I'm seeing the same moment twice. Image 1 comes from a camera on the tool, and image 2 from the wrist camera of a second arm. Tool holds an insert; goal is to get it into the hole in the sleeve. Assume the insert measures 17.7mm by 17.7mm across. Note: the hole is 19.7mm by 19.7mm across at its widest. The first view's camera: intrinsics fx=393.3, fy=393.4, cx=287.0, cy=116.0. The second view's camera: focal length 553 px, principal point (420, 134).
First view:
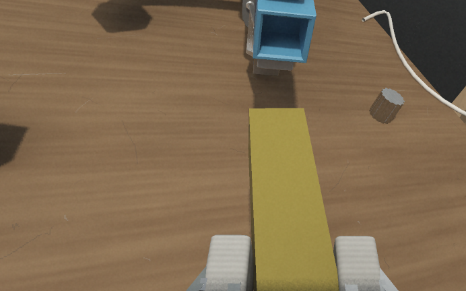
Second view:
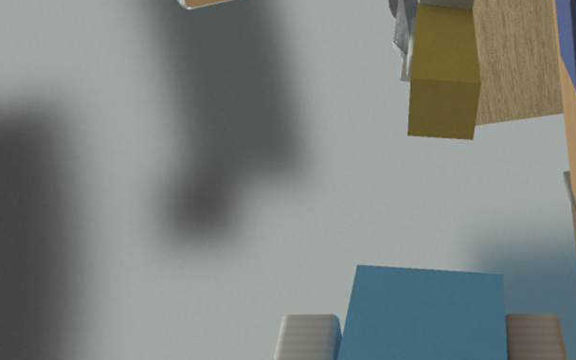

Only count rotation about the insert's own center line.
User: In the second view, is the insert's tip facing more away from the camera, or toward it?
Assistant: toward
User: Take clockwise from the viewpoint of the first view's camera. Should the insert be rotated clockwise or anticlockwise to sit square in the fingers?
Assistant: anticlockwise
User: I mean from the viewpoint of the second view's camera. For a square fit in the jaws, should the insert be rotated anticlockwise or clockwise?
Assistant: clockwise
